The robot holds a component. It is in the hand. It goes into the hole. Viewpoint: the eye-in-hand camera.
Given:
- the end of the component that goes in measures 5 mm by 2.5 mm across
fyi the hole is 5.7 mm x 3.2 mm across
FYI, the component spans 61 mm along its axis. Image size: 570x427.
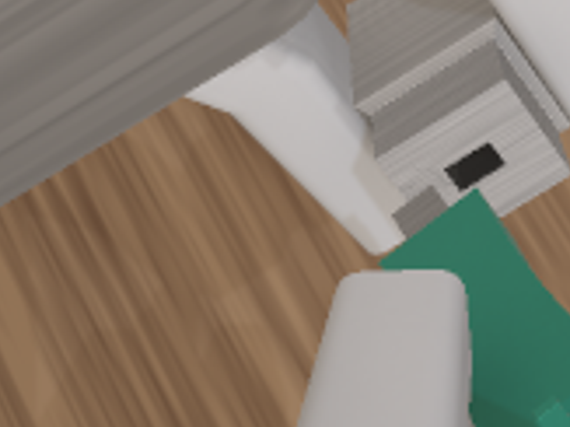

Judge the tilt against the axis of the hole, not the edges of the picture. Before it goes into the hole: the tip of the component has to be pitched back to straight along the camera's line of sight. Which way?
Toward the lens
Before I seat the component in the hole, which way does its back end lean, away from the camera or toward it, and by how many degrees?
Toward the camera, by 7 degrees.
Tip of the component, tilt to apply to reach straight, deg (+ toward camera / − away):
7°
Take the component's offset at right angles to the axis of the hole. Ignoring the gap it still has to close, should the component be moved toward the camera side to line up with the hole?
No
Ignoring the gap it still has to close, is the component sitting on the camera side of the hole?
Yes
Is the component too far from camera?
No
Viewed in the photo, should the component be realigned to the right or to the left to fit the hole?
Right
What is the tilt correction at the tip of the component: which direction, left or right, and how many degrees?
Right, 12°
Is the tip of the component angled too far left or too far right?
Too far left
